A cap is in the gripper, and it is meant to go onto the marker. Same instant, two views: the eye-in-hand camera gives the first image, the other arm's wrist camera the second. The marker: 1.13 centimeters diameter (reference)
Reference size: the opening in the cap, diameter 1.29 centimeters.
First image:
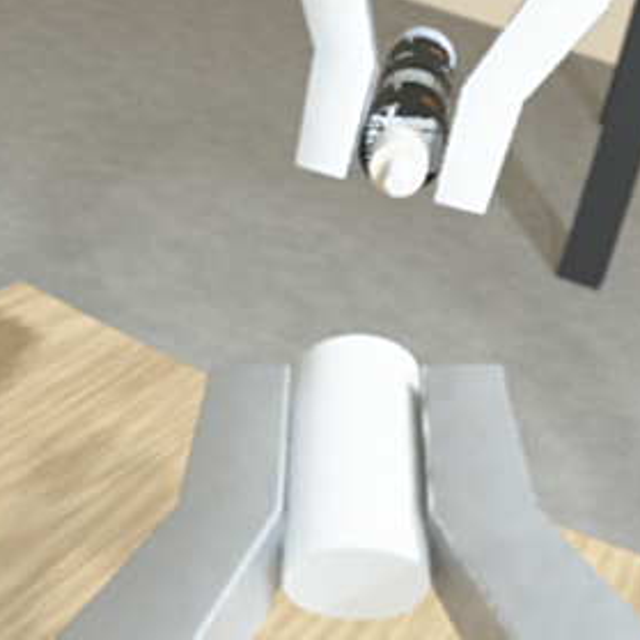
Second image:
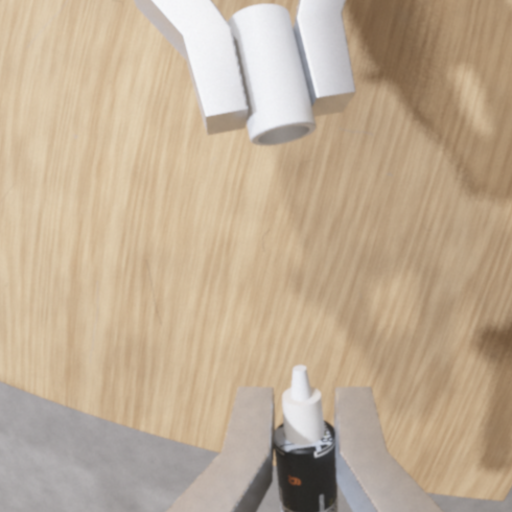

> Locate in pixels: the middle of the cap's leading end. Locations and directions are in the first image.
(355, 377)
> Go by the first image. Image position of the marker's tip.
(394, 183)
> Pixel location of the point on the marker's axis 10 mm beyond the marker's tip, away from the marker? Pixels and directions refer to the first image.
(390, 201)
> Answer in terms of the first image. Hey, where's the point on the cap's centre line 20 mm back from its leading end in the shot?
(355, 498)
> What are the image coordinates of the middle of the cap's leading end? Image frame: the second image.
(283, 135)
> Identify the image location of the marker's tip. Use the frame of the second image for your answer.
(299, 368)
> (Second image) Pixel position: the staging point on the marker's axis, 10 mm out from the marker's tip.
(297, 333)
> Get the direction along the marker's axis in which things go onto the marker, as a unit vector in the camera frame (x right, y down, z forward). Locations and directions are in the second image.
[0.06, 0.97, 0.24]
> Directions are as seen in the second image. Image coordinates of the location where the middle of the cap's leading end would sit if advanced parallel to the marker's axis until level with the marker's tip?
(297, 353)
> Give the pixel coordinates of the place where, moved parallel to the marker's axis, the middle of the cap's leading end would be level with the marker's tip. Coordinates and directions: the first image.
(387, 226)
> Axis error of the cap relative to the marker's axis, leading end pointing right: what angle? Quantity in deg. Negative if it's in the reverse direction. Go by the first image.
-9
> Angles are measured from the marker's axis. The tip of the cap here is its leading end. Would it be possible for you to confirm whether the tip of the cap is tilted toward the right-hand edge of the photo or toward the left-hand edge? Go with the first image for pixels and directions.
It is tilted toward the left-hand edge.
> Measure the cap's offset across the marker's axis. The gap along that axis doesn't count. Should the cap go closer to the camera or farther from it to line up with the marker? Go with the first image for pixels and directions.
Closer
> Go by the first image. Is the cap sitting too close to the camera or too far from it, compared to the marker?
Too far
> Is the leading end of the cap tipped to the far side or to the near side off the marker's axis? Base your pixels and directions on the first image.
near side
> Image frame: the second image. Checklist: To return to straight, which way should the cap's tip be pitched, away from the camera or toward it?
The tip should be pitched 20° away from the camera.
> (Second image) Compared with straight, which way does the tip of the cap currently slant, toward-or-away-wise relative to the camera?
Toward the camera
